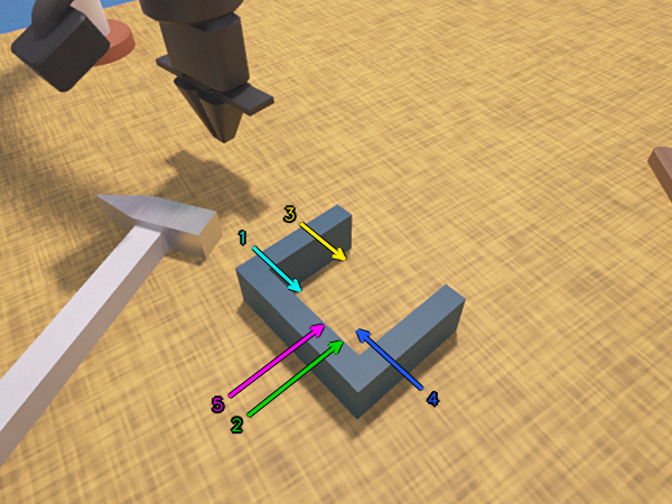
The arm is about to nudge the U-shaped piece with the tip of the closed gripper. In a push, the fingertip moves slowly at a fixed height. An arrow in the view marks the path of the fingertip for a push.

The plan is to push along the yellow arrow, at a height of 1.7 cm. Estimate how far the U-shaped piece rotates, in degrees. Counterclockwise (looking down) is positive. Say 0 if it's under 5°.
-17
